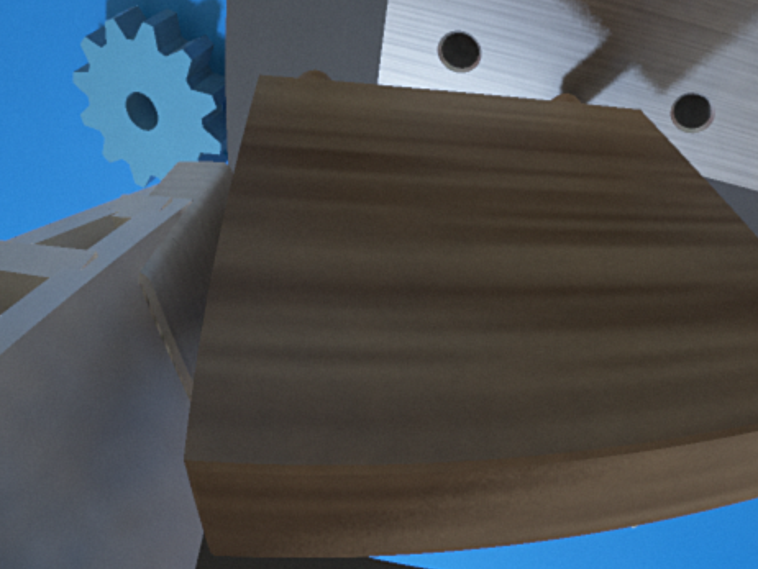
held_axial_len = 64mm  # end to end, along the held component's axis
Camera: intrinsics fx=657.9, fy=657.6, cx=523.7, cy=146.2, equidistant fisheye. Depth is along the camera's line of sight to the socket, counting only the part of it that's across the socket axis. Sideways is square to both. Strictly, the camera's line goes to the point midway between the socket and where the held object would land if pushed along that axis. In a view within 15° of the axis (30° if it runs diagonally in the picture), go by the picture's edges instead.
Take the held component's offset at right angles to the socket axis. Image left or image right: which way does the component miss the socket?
Image left
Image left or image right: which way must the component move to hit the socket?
Image right
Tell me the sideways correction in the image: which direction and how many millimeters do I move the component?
Right, 17.2 mm
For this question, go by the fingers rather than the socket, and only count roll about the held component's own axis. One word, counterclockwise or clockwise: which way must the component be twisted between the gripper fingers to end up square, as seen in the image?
counterclockwise
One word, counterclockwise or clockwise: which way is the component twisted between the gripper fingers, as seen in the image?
clockwise
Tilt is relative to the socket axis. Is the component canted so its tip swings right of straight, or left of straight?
Left
